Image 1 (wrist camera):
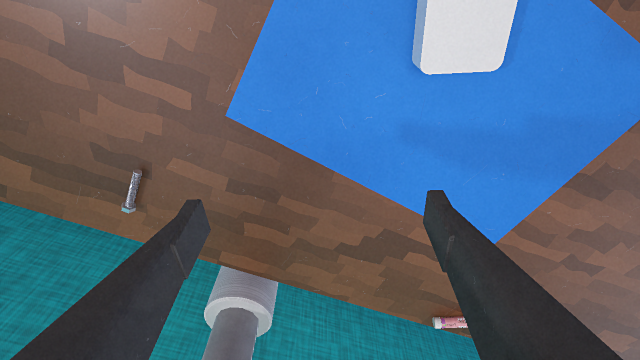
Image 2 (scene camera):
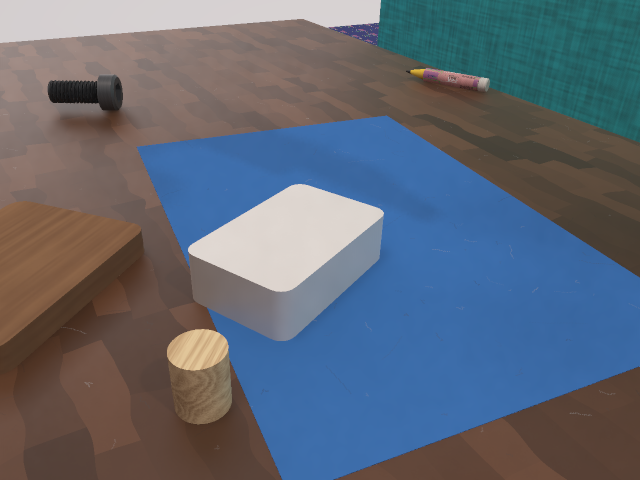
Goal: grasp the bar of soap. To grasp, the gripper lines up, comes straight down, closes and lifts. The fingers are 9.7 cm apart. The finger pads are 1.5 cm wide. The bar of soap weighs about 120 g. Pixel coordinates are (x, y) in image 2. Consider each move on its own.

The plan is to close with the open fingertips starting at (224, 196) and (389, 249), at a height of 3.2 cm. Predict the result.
The fingers miss it, and close on air.

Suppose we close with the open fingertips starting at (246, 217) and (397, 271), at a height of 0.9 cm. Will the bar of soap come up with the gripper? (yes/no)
yes

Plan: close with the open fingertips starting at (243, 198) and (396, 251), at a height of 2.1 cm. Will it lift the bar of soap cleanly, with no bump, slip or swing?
Yes.

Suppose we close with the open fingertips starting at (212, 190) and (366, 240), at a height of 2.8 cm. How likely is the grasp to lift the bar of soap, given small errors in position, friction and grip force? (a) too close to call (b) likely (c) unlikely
a

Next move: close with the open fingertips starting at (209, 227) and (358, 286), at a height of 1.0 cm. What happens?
It's held firmly, and lifts cleanly.

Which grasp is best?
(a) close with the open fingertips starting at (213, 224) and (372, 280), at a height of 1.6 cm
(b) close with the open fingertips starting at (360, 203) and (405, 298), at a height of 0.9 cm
(a)
